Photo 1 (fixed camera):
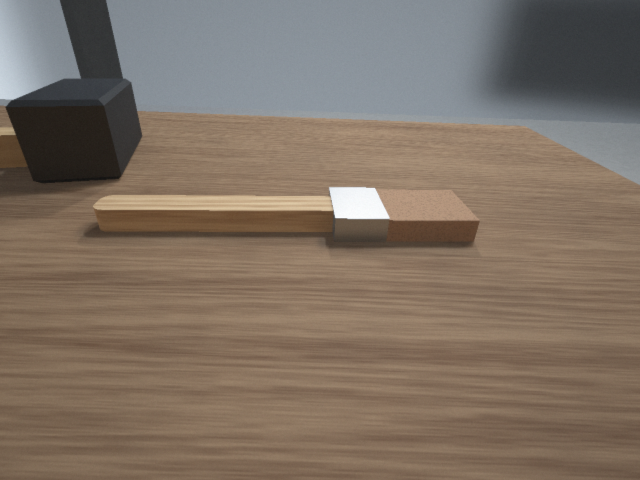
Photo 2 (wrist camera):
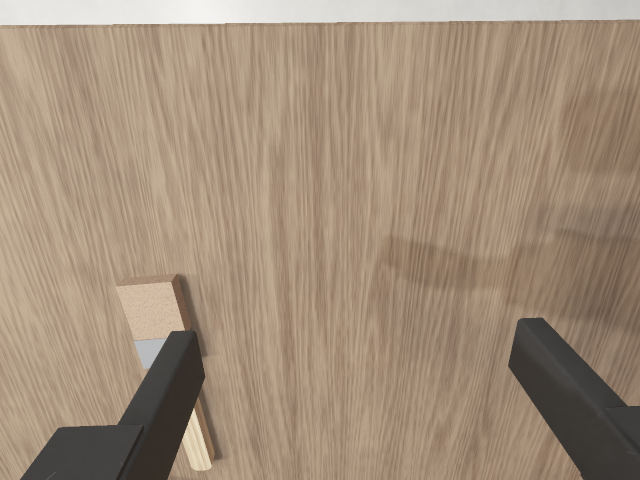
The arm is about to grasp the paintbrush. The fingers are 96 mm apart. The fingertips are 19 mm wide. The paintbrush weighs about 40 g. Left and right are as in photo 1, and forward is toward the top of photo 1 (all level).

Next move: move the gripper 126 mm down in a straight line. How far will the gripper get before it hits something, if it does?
All the way
